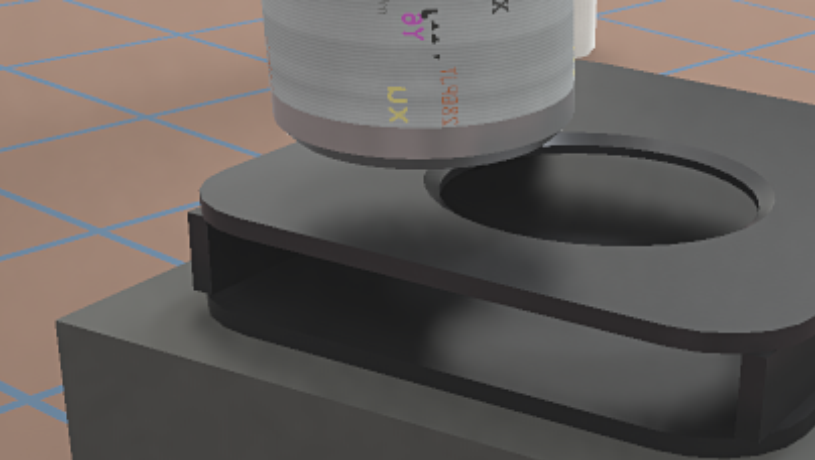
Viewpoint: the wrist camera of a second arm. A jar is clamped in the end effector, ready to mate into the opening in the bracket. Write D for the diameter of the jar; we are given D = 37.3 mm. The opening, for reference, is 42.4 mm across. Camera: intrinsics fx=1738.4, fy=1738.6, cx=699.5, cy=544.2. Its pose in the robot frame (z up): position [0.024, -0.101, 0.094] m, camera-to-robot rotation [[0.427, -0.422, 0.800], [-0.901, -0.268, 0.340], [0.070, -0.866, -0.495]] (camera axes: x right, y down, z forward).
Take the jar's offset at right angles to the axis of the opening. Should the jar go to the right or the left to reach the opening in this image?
The right
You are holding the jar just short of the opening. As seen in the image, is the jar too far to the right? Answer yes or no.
No
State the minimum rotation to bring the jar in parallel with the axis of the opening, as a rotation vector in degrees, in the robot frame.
[1, 3, 0]
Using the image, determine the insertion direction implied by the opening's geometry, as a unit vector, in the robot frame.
[0.00, 0.00, -1.00]
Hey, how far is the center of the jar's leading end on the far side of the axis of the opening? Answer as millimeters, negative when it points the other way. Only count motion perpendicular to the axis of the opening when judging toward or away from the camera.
-5.0
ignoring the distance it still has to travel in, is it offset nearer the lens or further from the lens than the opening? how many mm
nearer the lens, 5.0 mm
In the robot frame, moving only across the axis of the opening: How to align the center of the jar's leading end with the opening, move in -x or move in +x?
+x
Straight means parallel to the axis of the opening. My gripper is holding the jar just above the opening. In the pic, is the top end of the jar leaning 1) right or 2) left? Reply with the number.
2
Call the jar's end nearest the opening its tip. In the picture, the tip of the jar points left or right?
right
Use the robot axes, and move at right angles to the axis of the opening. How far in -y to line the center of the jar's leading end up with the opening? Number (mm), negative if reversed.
17.0
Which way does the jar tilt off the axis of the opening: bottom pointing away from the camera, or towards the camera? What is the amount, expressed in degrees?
2° away
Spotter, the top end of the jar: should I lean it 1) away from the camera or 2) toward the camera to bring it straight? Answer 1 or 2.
1
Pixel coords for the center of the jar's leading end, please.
(426, 123)
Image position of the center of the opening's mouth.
(600, 184)
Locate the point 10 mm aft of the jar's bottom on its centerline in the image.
(422, 44)
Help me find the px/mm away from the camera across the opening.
2.4
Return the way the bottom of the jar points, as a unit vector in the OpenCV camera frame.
[-0.03, 0.85, 0.53]
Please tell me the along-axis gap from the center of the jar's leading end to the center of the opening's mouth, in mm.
8.6
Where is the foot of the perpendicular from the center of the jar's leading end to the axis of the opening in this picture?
(603, 120)
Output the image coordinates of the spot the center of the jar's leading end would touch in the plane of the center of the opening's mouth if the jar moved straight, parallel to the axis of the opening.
(426, 189)
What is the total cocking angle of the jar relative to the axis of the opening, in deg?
3
